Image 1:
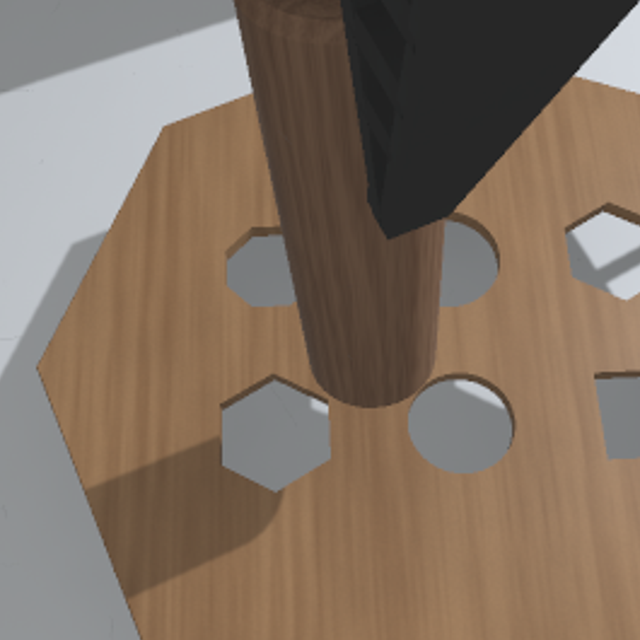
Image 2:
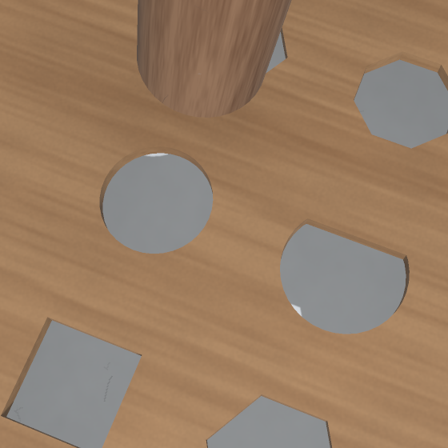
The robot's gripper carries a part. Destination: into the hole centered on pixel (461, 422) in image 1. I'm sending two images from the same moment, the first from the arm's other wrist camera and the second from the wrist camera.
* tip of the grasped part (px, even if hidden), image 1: [372, 357]
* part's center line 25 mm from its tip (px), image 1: [366, 269]
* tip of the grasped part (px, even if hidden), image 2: [201, 62]
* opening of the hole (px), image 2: [156, 198]
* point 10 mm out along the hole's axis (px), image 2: [150, 182]
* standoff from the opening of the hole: 0.0270 m
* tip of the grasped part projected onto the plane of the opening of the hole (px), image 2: [208, 123]
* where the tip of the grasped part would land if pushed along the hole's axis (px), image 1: [369, 410]
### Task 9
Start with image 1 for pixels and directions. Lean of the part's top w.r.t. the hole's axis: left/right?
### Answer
left
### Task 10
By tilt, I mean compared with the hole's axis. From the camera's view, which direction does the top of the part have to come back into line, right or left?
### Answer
Right
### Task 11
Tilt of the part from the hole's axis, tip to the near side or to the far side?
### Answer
near side
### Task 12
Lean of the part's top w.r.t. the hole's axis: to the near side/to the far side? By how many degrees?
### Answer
7° to the far side
